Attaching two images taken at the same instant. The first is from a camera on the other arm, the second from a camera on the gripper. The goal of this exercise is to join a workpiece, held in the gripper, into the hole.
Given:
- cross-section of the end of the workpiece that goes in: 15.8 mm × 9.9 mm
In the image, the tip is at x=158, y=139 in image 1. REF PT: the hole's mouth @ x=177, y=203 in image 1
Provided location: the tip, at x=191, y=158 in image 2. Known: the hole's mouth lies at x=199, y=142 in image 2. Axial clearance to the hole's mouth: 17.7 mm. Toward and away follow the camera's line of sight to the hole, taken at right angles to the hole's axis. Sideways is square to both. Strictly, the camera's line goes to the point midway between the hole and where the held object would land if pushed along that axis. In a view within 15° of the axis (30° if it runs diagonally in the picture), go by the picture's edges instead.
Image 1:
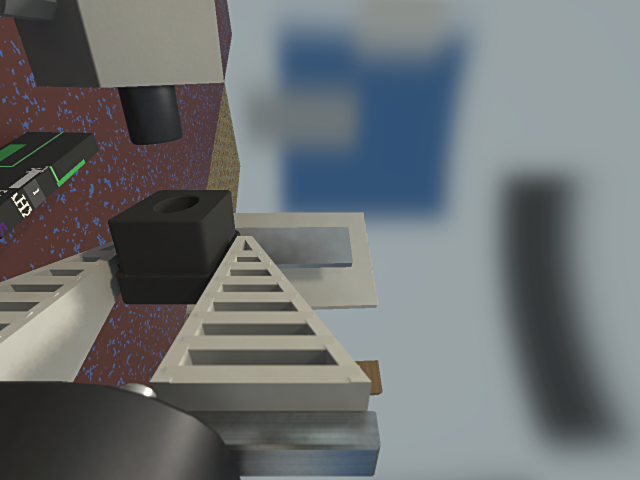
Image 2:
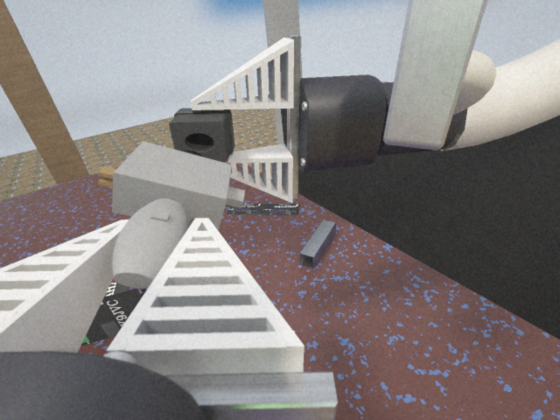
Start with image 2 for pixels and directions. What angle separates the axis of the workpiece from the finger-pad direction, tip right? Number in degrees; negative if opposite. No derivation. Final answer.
-3
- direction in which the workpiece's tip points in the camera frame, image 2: [-0.07, -0.54, 0.84]
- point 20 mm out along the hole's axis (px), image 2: x=190, y=156
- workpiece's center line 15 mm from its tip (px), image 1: x=145, y=78
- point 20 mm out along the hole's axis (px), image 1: x=164, y=131
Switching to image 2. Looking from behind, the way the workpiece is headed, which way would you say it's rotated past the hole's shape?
Clockwise.
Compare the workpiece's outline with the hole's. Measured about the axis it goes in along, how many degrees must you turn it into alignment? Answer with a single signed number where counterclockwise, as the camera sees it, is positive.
+19 degrees
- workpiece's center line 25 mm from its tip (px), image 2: x=181, y=180
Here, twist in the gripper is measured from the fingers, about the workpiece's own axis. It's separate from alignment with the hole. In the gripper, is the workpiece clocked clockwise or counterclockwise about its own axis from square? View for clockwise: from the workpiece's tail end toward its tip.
clockwise
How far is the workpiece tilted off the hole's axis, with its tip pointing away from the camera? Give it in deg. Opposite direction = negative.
+2
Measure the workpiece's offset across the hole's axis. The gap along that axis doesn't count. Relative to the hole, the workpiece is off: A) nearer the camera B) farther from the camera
B
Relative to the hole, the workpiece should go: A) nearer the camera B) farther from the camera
A
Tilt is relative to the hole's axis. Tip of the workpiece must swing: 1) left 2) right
2
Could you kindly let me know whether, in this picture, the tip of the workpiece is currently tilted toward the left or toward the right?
The tip is tilted toward the left.
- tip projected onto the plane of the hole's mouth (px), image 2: x=198, y=146
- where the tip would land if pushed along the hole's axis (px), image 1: x=170, y=202
